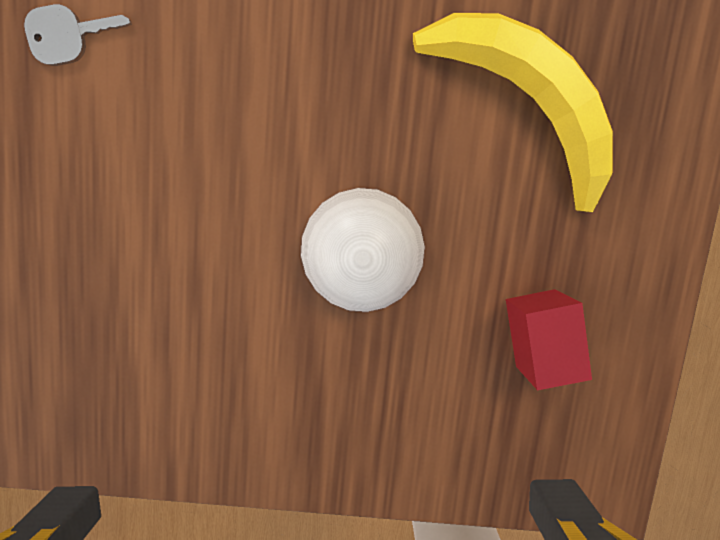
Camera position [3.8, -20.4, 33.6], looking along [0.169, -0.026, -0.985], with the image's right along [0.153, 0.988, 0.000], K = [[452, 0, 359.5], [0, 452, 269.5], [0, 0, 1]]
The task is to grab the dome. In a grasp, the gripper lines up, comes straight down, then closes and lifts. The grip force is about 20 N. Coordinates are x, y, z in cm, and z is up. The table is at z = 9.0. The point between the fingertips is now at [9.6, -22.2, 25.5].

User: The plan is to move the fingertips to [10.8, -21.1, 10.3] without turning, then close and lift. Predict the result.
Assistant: The fingers miss it, and close on air.

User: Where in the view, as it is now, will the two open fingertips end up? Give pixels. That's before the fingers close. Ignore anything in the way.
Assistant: [286, 325] and [446, 323]
